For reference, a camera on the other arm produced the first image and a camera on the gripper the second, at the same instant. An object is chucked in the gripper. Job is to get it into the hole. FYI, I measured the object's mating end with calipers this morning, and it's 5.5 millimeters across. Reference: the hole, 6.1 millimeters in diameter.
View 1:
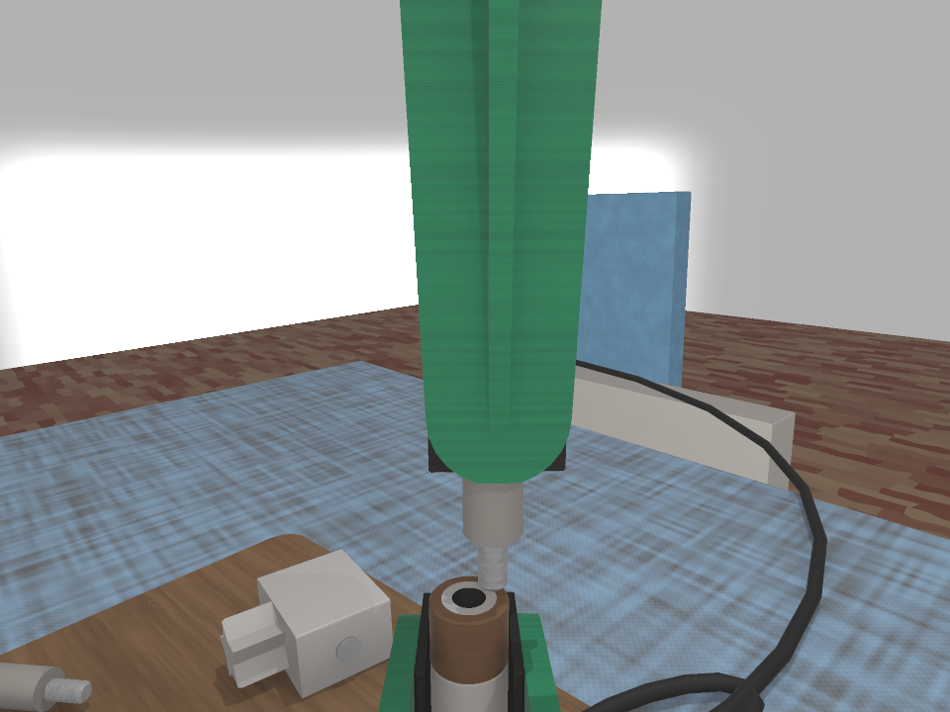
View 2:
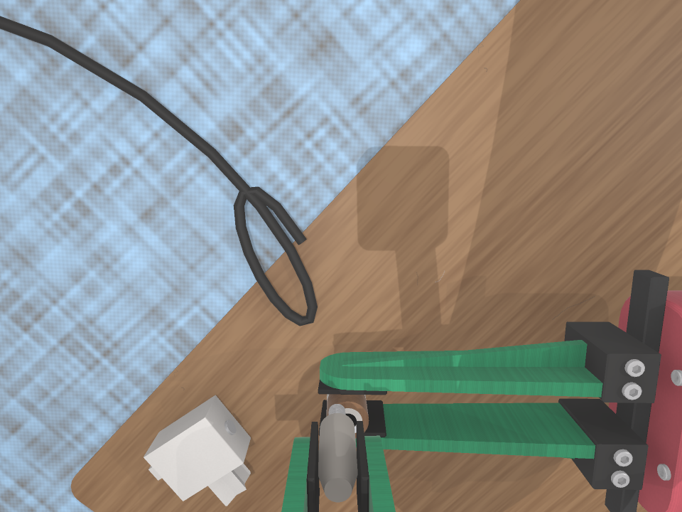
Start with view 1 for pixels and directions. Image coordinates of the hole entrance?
[468, 597]
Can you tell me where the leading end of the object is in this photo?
[492, 585]
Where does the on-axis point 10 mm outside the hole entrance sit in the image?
[468, 547]
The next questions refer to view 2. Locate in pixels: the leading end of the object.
[337, 410]
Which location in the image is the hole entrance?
[347, 421]
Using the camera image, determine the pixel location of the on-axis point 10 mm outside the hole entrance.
[348, 439]
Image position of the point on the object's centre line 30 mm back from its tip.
[337, 469]
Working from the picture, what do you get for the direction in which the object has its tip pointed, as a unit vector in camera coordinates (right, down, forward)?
[-0.02, -0.20, 0.98]
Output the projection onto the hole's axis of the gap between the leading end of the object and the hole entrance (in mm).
0.2 mm
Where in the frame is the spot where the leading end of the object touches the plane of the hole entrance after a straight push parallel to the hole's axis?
[337, 409]
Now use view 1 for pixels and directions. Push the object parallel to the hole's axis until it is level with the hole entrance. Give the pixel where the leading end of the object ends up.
[492, 585]
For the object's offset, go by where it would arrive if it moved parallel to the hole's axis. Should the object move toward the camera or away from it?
toward
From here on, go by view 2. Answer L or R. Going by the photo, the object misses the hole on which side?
L
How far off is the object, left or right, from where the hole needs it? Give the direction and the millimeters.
3.4 mm left
